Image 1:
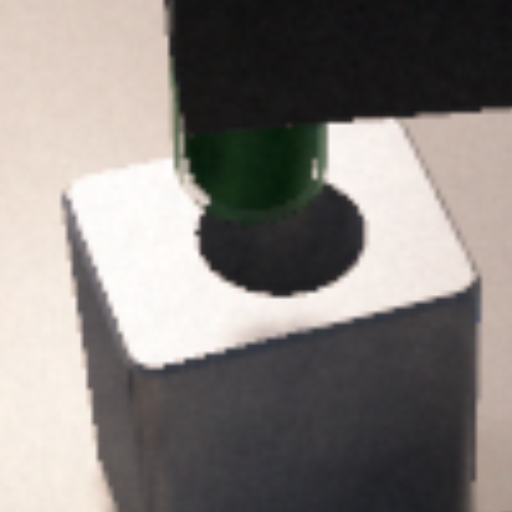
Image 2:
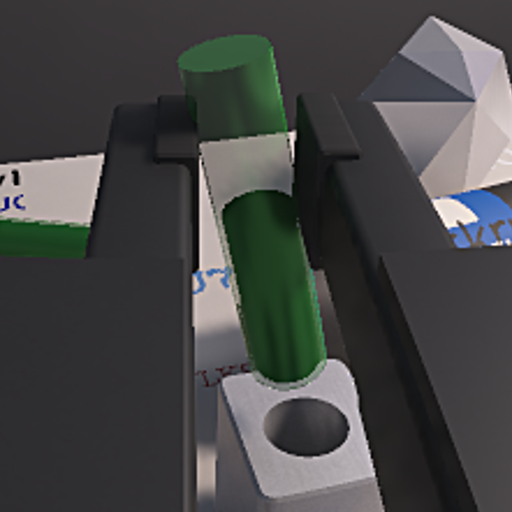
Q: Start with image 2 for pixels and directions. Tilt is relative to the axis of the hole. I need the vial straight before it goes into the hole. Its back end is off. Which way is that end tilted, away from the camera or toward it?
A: Toward the camera.

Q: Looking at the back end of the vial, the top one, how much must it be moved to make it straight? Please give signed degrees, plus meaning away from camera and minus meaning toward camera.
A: +3°

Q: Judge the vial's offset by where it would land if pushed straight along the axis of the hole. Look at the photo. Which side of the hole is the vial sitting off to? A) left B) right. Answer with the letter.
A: A

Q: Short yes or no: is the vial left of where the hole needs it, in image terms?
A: Yes

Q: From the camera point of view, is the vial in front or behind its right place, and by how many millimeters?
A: Behind, 2 mm

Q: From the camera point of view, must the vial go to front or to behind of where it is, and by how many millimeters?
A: To front, 2 mm

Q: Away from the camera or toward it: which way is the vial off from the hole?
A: away

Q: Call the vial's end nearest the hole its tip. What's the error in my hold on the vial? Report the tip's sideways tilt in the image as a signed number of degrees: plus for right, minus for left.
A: 12°

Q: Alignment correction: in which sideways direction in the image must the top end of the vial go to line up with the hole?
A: Right
